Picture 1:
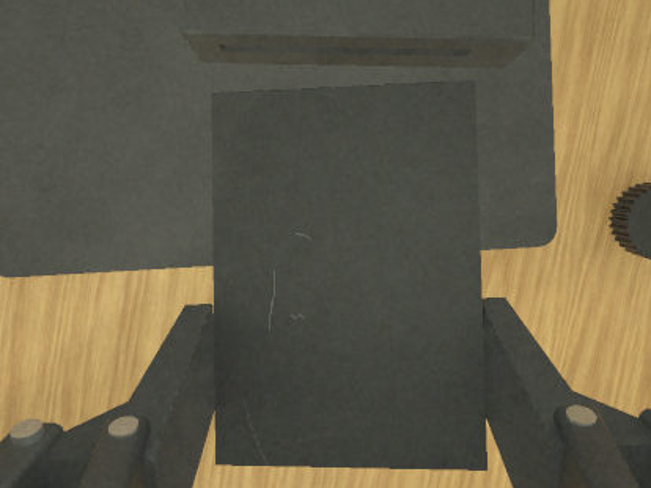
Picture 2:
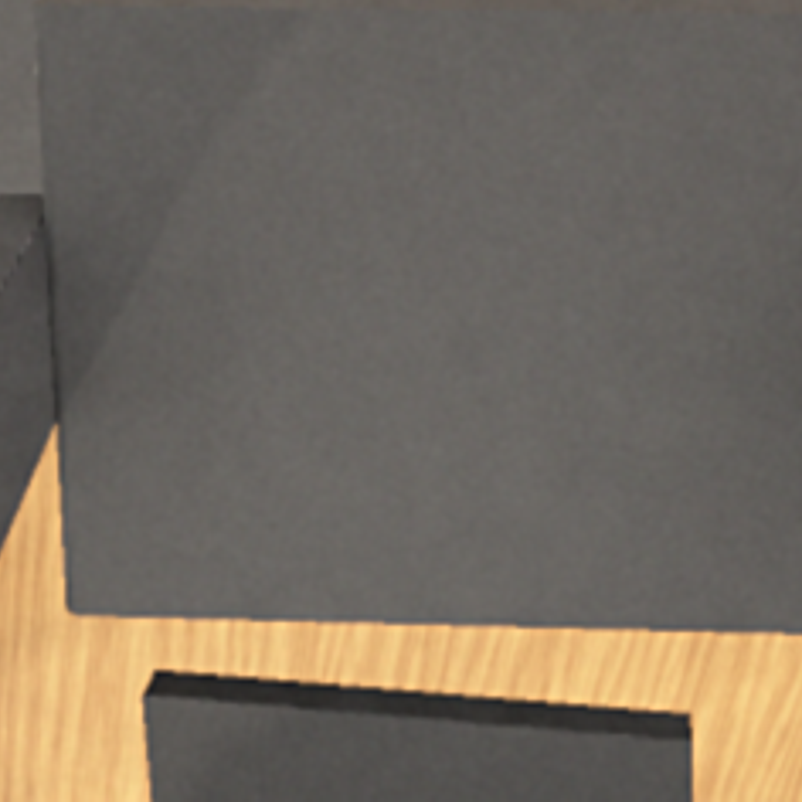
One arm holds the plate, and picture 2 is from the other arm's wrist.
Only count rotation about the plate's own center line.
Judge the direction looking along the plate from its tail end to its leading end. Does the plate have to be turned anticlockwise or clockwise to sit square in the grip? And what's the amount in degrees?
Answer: Clockwise, 7 degrees
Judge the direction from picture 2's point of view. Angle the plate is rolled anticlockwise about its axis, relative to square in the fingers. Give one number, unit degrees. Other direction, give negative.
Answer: -7
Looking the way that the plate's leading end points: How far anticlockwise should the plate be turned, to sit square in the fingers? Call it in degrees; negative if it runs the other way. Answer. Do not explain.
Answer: -7
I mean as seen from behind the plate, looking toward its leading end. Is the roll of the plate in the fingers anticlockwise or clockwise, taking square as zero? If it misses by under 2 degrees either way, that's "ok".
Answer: Anticlockwise
